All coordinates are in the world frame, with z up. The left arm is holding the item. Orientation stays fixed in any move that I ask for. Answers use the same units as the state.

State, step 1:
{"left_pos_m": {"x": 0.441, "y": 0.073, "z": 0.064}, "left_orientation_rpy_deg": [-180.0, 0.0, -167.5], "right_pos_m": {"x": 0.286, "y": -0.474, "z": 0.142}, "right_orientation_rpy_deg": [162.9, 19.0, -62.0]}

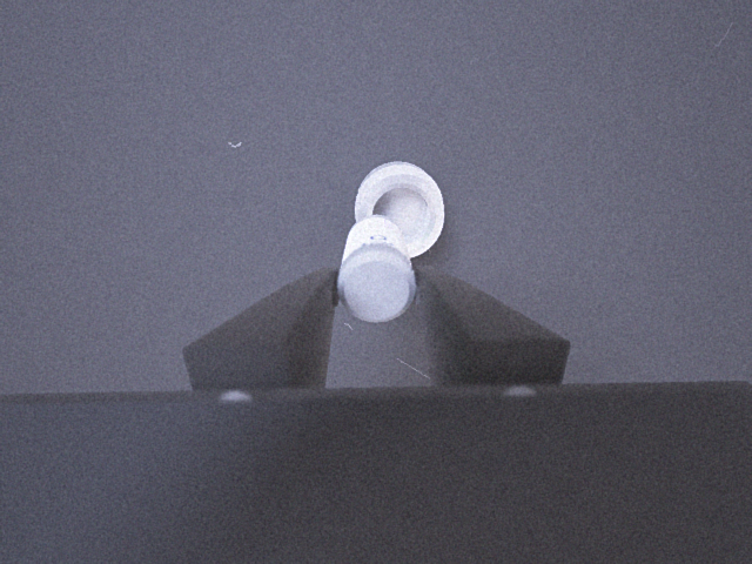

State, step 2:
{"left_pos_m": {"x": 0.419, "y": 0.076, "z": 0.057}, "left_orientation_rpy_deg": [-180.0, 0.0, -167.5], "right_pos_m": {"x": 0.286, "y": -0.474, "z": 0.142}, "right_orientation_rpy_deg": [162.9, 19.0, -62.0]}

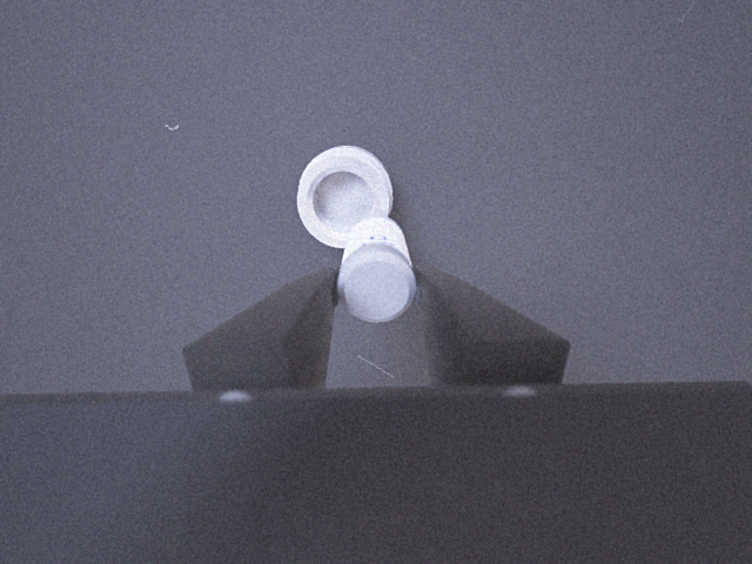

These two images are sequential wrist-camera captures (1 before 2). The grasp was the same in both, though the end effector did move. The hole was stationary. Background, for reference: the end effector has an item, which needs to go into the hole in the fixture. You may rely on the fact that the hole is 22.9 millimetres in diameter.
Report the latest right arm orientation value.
[162.9, 19.0, -62.0]
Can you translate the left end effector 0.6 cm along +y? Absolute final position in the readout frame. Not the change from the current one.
{"x": 0.419, "y": 0.082, "z": 0.057}
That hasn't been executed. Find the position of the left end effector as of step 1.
{"x": 0.441, "y": 0.073, "z": 0.064}
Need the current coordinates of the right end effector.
{"x": 0.286, "y": -0.474, "z": 0.142}
